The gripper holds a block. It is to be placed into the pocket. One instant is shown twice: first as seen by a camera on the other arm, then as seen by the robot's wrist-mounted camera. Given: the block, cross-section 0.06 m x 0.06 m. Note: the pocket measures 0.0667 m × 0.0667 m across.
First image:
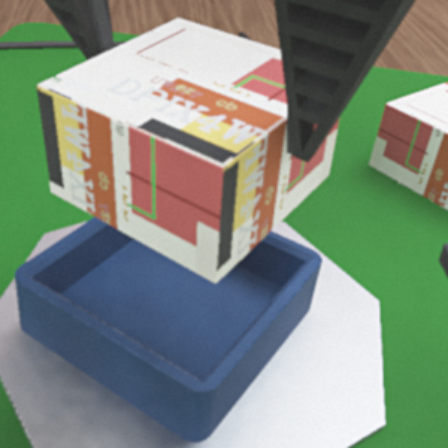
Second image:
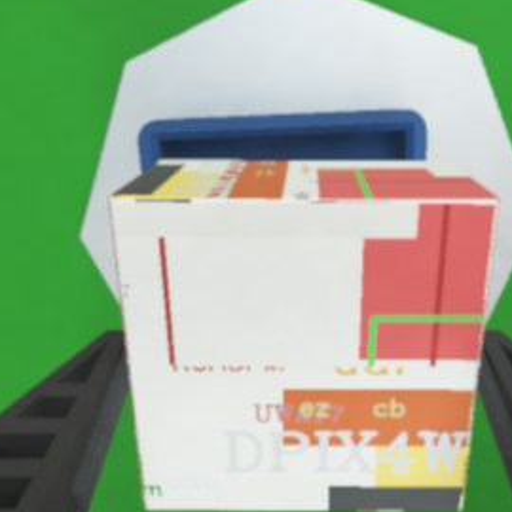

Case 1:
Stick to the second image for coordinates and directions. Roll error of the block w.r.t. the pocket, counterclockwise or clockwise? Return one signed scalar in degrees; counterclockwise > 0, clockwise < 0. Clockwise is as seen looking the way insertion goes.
-2.5

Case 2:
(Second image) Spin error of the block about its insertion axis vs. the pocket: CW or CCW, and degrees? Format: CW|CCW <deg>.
CW 2.5

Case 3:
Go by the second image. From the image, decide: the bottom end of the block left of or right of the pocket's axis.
right

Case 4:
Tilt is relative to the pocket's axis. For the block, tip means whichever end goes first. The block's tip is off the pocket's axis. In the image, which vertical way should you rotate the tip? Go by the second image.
Down

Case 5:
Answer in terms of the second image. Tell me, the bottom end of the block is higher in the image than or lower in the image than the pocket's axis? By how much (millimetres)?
0 mm
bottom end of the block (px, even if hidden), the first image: (192, 185)
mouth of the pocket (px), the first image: (174, 264)
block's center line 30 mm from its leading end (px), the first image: (195, 97)
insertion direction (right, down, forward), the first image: [-0.07, 0.83, 0.56]
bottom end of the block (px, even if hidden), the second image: (304, 293)
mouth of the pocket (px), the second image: (288, 257)
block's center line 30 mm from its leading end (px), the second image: (303, 355)
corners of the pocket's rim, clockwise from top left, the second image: (157, 140), (407, 130), (405, 361), (182, 369)
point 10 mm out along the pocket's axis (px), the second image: (287, 265)
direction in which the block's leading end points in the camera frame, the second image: [0.01, -0.36, 0.93]
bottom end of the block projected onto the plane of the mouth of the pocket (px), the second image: (304, 257)
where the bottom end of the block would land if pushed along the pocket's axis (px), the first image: (184, 270)
